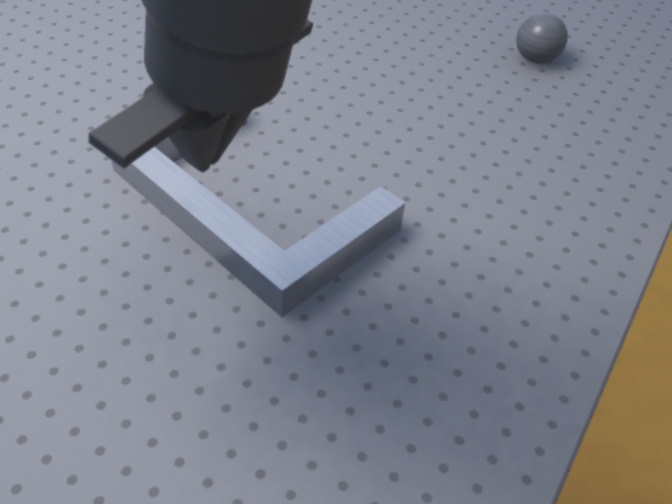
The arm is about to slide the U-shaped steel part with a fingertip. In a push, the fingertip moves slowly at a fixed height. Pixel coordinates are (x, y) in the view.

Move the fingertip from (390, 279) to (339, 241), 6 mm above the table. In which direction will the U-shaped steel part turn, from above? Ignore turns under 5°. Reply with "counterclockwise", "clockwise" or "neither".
neither
